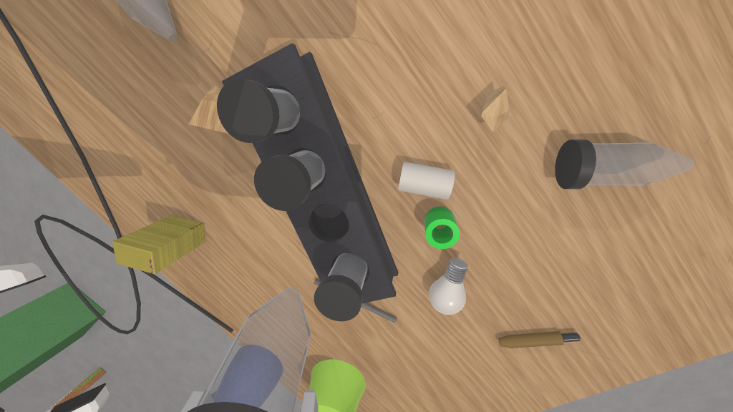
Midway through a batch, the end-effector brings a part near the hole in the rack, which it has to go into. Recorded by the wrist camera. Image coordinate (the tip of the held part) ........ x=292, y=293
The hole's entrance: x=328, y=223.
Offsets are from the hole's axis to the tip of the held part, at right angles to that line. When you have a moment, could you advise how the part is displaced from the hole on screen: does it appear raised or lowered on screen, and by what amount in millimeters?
Lowered, 1.1 mm

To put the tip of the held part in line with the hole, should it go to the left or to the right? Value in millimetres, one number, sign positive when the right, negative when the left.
-5.0

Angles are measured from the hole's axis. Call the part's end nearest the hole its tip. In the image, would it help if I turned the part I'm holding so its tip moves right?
Yes

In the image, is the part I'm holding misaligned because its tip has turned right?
No

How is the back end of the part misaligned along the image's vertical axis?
Tilted down

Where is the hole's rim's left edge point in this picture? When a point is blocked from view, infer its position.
x=308, y=222

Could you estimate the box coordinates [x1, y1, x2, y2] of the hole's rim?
[308, 203, 348, 242]

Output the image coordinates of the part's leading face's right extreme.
x=299, y=293

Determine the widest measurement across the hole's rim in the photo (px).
42

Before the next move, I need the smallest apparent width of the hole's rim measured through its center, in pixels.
37

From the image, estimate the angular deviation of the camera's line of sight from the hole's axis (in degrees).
29

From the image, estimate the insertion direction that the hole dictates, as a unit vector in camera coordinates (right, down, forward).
[0.17, -0.36, 0.92]

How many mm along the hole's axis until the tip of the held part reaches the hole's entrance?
63.3 mm

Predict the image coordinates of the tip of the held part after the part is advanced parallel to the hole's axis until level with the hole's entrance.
x=336, y=225

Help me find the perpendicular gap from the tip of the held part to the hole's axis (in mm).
5.1
